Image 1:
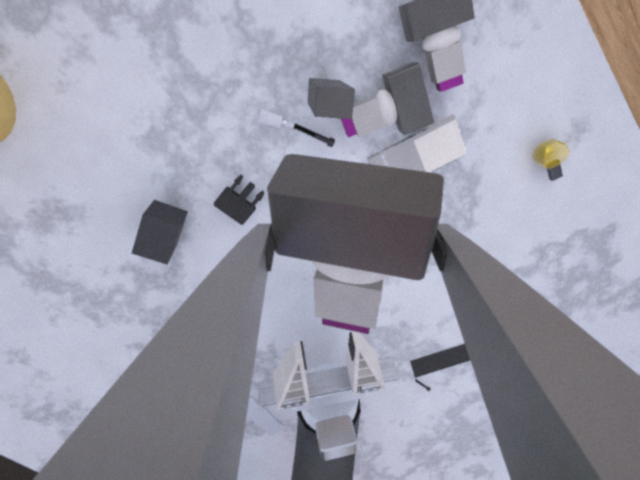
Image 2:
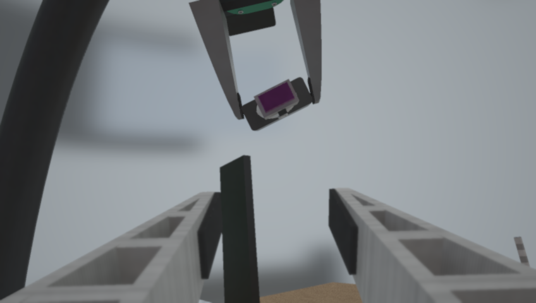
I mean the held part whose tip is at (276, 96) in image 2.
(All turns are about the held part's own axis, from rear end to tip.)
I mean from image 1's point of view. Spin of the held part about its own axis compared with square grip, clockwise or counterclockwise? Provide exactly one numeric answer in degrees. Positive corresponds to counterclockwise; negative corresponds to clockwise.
-15
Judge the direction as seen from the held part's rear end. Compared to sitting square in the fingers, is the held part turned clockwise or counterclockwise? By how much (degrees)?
clockwise, 15 degrees
